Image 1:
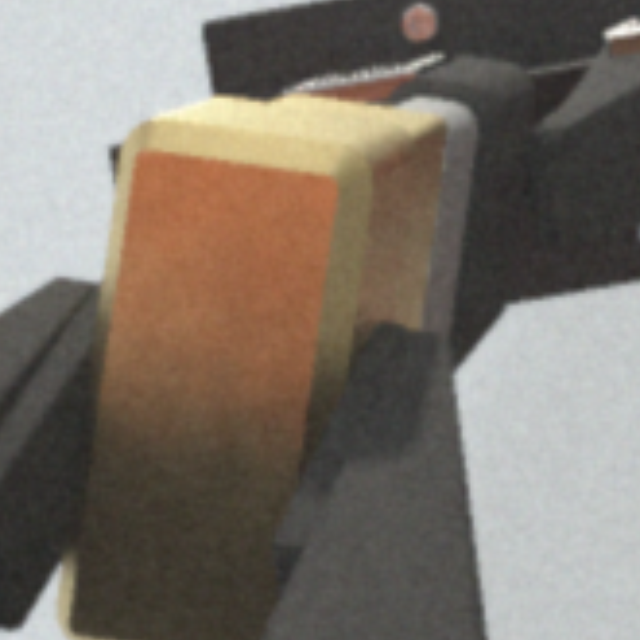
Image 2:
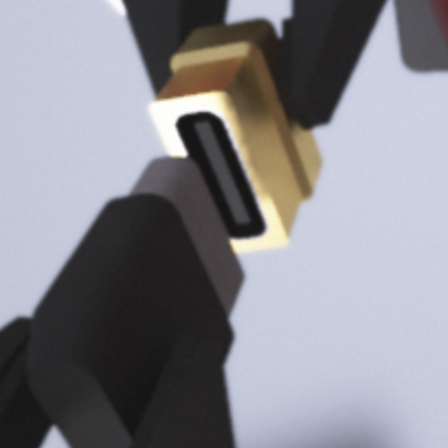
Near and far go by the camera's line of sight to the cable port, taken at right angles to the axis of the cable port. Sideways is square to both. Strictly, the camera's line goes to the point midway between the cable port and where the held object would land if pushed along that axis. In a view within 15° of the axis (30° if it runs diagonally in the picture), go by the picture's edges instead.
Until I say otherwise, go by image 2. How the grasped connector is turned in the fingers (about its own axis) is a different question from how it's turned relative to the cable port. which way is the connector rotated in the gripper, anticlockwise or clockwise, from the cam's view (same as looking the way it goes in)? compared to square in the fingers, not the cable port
anticlockwise
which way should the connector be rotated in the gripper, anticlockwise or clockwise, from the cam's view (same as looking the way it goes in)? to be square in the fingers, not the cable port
clockwise
